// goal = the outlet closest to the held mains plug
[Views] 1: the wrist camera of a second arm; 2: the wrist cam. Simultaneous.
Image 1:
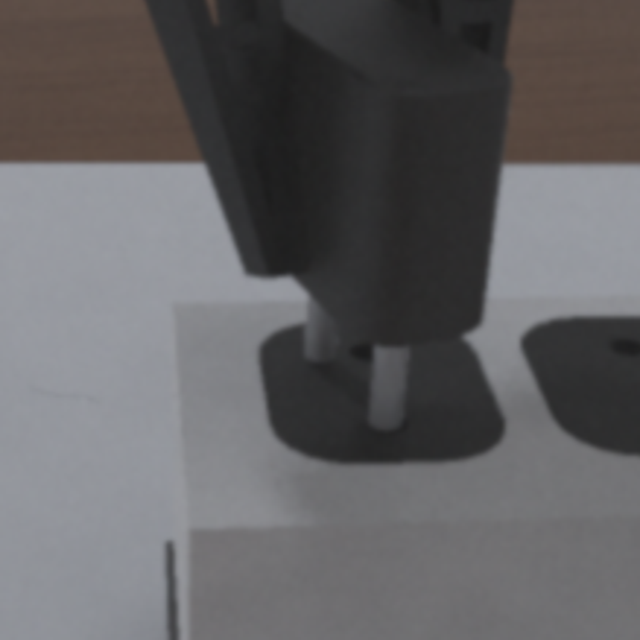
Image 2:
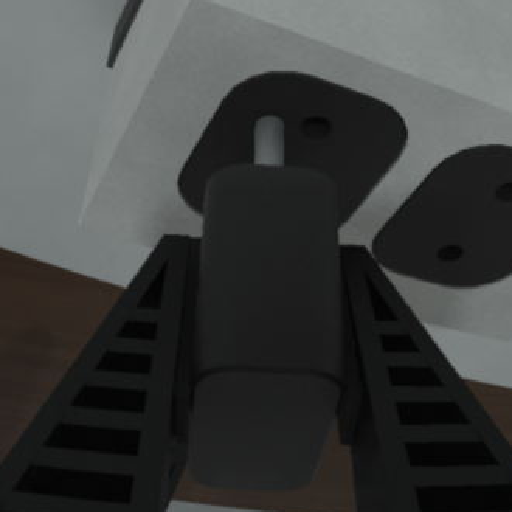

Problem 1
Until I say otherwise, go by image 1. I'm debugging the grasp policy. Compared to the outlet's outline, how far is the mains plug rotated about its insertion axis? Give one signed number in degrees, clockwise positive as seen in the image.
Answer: -20°
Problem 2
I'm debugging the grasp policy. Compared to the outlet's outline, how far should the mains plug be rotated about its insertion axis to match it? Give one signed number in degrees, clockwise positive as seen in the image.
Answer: 20°
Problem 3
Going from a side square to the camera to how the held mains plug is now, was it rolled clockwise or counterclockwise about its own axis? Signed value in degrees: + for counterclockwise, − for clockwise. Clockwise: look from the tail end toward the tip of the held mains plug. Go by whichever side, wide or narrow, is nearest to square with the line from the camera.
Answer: +29
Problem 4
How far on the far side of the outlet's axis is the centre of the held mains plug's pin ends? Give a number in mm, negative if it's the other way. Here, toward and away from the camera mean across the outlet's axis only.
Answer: -2
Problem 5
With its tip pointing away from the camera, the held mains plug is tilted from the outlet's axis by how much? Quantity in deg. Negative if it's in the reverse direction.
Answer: 0
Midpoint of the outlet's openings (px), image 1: (377, 386)
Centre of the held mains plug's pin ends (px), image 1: (351, 390)
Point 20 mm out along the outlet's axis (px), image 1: (387, 251)
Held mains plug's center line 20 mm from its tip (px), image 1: (362, 254)
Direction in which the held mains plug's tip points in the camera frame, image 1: [-0.05, 0.86, 0.51]
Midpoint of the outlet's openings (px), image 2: (289, 165)
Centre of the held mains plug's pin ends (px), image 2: (265, 164)
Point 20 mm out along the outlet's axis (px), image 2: (287, 264)
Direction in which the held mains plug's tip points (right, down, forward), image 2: [0.04, -0.63, 0.77]
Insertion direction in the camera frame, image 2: [0.05, -0.63, 0.78]
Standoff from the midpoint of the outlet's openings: 0 mm
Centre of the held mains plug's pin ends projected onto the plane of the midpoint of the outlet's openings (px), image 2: (265, 162)
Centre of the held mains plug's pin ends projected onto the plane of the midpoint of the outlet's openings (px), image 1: (351, 391)
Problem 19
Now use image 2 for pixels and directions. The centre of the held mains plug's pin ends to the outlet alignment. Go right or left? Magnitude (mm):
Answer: 4 mm right
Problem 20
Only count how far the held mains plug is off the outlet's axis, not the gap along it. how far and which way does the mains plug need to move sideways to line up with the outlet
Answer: 4 mm right
